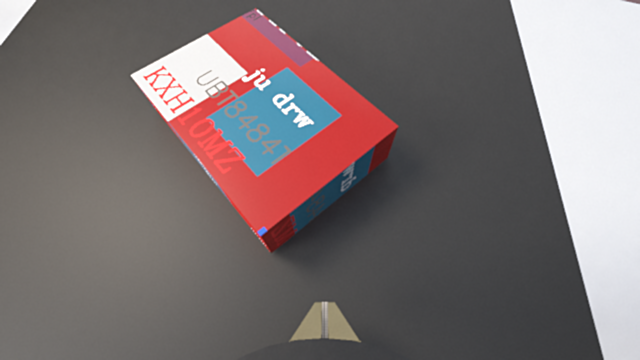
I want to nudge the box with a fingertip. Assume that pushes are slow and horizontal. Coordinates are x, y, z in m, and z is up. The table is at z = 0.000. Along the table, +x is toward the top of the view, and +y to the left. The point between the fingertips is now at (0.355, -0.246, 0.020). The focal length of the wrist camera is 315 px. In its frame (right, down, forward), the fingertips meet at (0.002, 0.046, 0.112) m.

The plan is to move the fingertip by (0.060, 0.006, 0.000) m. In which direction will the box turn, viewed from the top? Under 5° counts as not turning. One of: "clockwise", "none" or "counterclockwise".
counterclockwise

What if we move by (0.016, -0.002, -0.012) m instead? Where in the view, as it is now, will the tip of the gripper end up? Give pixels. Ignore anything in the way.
(328, 270)

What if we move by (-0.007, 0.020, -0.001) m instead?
(268, 332)

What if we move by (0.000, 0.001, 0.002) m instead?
(320, 309)
